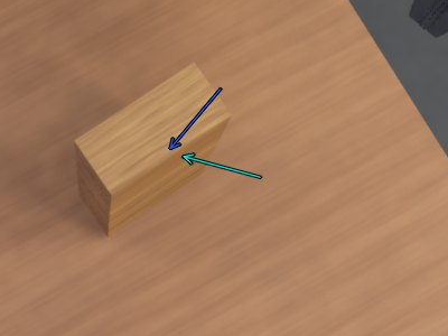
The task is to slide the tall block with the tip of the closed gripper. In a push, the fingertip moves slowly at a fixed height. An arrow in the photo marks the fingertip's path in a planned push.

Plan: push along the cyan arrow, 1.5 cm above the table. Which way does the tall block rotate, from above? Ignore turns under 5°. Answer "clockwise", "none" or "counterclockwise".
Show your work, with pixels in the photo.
The push goes from (260, 177) to (183, 156).
In the photo, it goes mostly left.
The center of mass is at (145, 160). Projected to the push's height, it's at (141, 179).
The push's line passes above the center of mass.
Pushing left, above the center of mass, turns it counterclockwise.
Answer: counterclockwise
